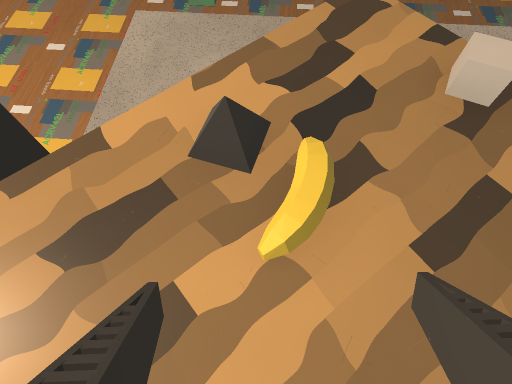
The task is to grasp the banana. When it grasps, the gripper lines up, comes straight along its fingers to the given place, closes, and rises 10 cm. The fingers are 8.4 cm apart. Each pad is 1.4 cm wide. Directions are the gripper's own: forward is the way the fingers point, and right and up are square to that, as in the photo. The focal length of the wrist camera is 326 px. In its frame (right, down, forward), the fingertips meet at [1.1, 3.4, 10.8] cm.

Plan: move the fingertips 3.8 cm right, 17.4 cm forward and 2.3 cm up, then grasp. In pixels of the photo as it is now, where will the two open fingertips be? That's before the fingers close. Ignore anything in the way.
[258, 127] and [363, 123]

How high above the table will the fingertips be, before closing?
2.8 cm

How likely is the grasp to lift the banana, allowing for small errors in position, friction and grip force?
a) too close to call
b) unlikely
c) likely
b

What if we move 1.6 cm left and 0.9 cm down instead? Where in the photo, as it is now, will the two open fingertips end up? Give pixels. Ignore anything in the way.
[118, 321] and [364, 312]

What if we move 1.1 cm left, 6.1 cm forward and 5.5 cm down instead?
[181, 304] and [329, 299]

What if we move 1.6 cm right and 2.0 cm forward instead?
[215, 263] and [431, 255]
